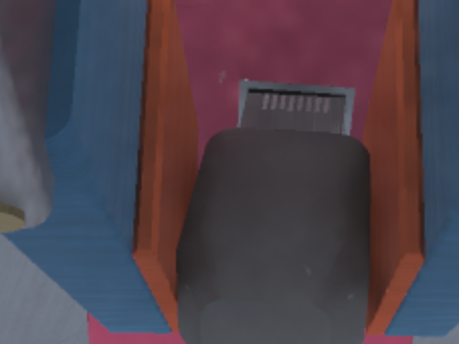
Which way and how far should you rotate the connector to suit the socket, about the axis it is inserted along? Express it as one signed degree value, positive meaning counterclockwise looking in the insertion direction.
-3°
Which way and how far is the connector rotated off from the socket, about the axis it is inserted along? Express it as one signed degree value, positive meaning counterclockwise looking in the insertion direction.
+3°
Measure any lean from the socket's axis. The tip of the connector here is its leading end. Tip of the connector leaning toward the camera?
No
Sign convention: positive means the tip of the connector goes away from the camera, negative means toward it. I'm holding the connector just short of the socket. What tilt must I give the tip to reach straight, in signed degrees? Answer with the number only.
-2
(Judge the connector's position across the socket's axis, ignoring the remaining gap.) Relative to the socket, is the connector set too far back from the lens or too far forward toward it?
Too far forward toward the lens, 2.5 mm.
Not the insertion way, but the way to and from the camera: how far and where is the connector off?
2.5 mm too close to the camera
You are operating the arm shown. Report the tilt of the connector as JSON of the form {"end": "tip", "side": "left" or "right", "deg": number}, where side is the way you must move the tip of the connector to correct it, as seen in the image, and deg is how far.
{"end": "tip", "side": "left", "deg": 3}
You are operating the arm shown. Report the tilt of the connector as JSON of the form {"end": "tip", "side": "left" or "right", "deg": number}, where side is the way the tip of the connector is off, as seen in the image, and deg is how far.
{"end": "tip", "side": "right", "deg": 3}
